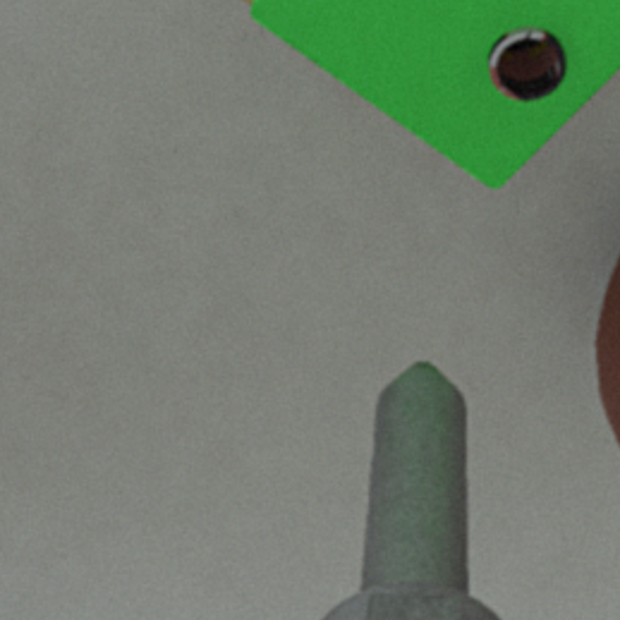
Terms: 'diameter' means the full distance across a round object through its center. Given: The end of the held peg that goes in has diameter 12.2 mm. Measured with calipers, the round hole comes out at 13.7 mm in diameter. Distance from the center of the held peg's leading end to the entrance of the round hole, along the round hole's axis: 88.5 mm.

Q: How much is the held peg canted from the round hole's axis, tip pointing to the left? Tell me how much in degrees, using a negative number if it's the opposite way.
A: -3
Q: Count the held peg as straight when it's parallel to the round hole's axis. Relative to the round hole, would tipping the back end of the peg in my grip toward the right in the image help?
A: Yes
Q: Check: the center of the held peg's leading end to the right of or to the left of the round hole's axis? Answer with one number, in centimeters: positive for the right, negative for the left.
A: -2.4
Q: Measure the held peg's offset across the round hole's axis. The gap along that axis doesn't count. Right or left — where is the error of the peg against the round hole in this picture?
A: Left
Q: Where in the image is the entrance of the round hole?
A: (528, 67)
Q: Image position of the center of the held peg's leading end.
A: (422, 371)
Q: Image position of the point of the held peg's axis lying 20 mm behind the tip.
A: (418, 483)
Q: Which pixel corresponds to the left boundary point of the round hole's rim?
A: (495, 71)
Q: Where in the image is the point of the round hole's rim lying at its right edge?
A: (560, 62)
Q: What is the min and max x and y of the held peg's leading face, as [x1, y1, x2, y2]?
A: [409, 360, 436, 382]
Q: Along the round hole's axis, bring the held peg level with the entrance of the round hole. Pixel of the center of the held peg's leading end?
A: (411, 72)
